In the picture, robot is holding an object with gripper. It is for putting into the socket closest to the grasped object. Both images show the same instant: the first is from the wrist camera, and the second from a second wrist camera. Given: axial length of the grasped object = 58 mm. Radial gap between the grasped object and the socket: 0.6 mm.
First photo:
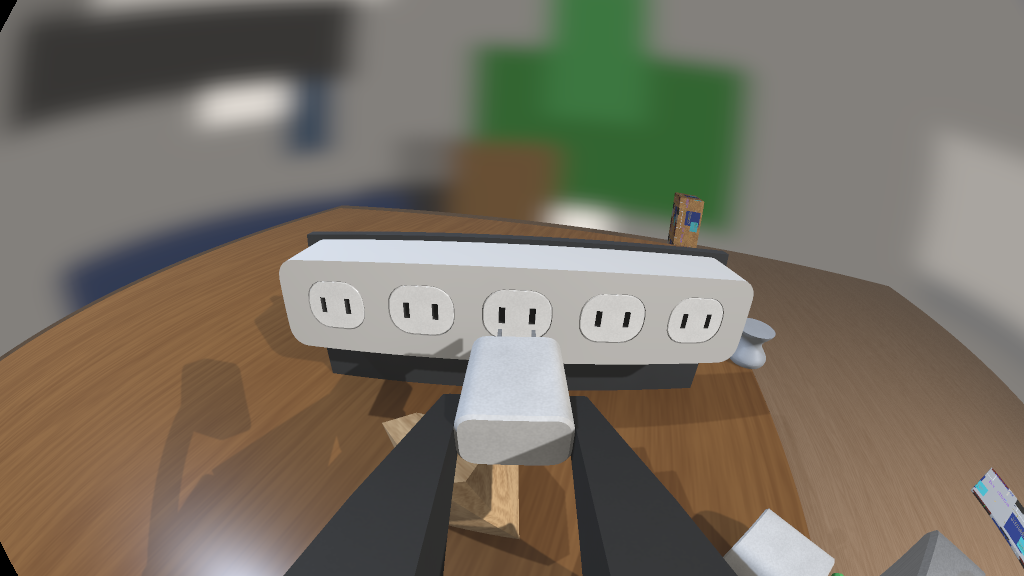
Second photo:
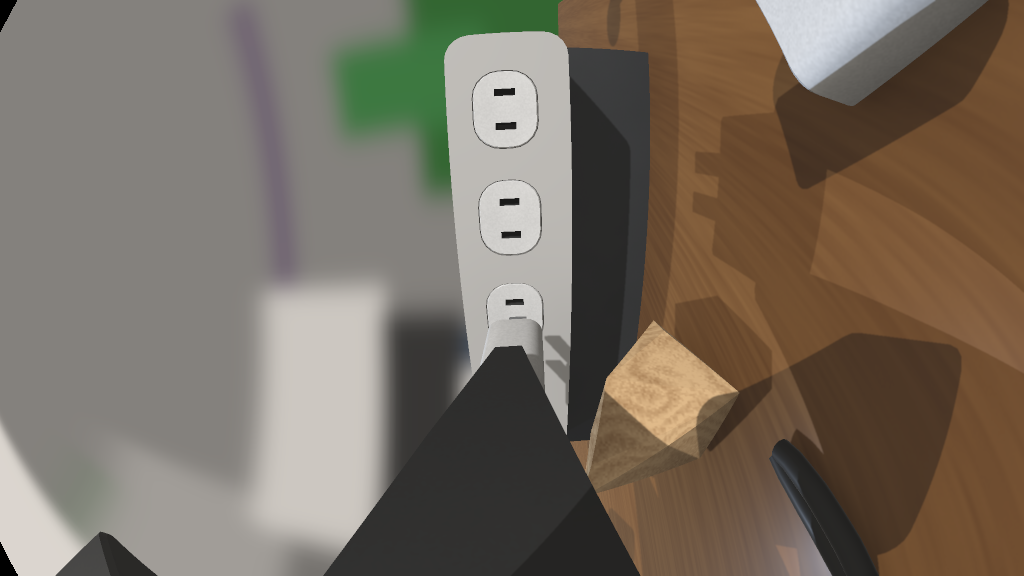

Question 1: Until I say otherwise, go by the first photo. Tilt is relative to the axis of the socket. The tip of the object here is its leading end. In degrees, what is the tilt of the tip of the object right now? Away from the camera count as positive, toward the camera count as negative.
+2.3°
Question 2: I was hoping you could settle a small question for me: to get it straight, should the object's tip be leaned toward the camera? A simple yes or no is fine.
Yes
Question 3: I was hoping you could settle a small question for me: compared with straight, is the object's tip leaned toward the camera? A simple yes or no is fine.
No
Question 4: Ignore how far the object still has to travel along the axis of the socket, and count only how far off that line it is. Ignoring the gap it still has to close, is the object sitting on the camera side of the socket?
No
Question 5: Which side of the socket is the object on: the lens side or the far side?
the far side
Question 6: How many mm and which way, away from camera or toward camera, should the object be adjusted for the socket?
1.6 mm toward the camera.
